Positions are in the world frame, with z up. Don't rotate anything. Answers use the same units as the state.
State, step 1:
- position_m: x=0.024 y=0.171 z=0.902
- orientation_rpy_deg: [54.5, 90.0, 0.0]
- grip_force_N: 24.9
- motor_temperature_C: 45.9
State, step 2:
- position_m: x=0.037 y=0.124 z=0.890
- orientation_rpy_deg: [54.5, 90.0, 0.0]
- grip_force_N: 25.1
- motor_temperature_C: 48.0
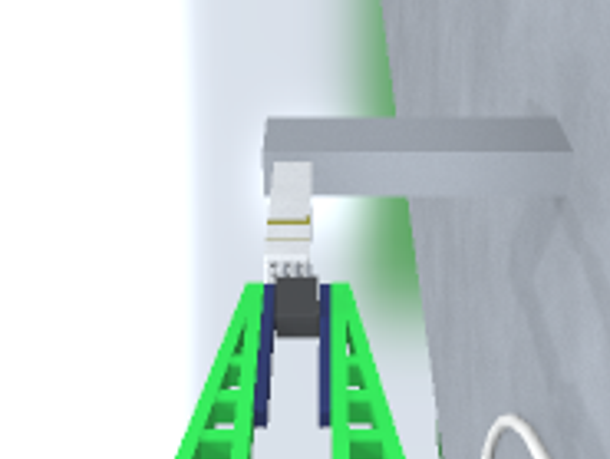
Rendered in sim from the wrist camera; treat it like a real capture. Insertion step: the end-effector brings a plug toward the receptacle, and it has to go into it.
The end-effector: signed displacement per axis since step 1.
x=0.013 y=-0.047 z=-0.012
